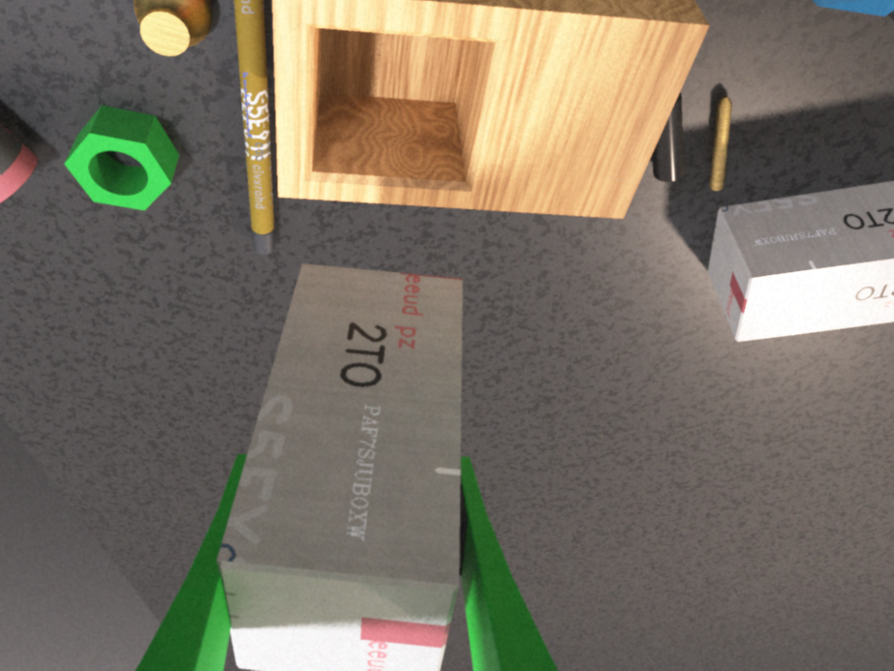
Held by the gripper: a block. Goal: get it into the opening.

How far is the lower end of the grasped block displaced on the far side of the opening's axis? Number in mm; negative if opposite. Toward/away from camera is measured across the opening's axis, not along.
36

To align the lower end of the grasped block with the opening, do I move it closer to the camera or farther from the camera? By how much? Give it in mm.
closer, 36 mm
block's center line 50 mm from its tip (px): (356, 485)

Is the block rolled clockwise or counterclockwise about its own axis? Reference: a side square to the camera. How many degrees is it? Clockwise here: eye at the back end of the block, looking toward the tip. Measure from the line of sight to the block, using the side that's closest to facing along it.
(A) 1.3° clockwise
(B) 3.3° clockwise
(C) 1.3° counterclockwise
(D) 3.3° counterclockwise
D
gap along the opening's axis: 44 mm
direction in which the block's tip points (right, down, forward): [0.08, -0.64, 0.77]

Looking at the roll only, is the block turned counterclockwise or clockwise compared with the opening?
counterclockwise

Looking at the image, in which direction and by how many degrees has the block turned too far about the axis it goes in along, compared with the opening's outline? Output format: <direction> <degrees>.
counterclockwise 2.5

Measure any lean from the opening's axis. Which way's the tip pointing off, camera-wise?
Away from the camera.

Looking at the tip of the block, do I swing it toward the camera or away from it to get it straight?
Toward
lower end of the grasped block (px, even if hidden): (379, 327)
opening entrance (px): (397, 116)
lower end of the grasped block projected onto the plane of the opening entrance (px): (379, 215)

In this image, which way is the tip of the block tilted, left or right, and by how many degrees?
Right, 5.3 degrees
